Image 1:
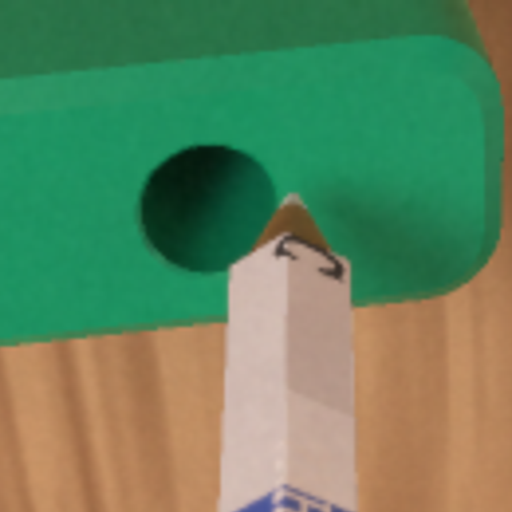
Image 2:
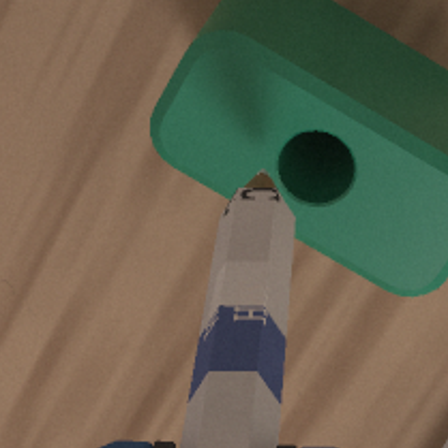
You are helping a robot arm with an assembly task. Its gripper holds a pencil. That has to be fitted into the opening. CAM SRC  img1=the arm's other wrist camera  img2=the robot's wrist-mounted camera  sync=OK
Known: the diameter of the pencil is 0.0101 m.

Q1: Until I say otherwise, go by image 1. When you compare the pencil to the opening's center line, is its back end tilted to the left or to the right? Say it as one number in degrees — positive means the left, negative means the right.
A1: 7
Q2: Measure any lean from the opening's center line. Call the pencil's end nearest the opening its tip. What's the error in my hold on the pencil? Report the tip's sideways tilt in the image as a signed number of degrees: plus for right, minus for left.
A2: 7°
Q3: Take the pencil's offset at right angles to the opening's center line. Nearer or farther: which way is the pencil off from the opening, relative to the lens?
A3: Nearer
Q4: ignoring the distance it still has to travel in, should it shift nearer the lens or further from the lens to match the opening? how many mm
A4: further from the lens, 2.1 mm
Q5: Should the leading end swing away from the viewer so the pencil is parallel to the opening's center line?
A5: No
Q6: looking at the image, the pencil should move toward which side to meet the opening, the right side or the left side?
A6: the left side
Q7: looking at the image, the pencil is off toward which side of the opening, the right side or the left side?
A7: the right side
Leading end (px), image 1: [292, 198]
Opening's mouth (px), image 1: [210, 213]
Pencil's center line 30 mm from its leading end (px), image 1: [291, 409]
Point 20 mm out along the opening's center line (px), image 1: [234, 346]
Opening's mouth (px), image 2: [315, 168]
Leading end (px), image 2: [263, 172]
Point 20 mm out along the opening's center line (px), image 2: [298, 219]
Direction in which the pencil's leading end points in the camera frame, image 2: [0.02, -0.50, 0.87]
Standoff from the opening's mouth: 4.4 mm
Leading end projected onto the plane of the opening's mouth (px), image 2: [267, 161]
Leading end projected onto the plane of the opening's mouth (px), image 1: [286, 171]
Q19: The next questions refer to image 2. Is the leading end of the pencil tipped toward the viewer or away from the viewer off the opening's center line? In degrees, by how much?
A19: Toward, 2°
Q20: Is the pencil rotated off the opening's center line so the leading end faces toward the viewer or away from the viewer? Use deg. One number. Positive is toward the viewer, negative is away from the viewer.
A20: 2
